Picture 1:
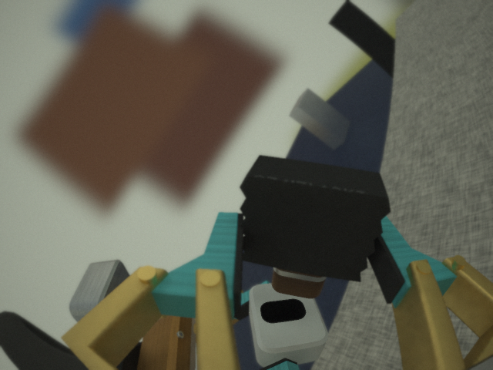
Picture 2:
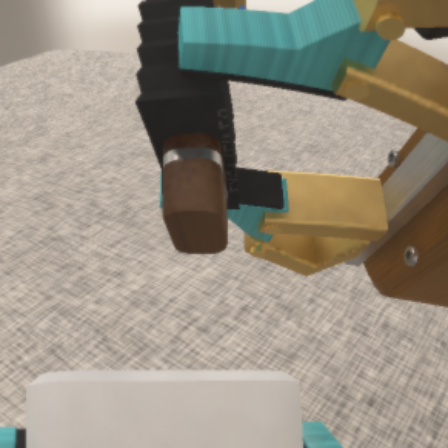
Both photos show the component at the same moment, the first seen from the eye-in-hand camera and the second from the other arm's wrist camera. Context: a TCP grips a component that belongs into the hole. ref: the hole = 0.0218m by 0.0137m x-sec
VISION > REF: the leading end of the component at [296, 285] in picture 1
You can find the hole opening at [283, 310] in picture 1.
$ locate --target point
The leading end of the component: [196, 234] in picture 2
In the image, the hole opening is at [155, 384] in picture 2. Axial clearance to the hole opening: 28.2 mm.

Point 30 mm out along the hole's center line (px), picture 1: [289, 265]
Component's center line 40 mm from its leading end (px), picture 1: [315, 197]
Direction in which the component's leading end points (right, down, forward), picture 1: [-0.01, 0.86, 0.50]
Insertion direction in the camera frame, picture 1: [0.00, 0.91, 0.40]
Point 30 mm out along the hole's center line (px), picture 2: [145, 222]
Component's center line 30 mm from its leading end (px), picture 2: [194, 111]
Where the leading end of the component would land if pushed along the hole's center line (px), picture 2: [208, 384]
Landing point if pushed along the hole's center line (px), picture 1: [288, 326]

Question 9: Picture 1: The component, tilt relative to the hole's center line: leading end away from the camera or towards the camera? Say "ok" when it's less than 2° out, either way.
Away

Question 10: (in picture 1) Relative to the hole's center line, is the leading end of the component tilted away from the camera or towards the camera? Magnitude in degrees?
Away, 6°

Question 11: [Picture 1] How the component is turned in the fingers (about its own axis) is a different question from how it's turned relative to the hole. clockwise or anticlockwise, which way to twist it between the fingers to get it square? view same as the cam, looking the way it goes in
anticlockwise

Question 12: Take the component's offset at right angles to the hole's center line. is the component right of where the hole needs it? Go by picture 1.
yes

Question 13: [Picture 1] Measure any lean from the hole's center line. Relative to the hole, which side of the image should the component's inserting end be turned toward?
Right

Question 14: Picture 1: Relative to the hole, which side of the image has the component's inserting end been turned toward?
Left

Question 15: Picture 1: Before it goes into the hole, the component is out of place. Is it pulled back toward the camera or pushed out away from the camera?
Pulled back

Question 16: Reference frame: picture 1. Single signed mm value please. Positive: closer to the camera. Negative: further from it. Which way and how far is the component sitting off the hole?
9.0

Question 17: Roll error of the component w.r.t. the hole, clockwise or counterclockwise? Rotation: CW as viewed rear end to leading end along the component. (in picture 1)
Clockwise
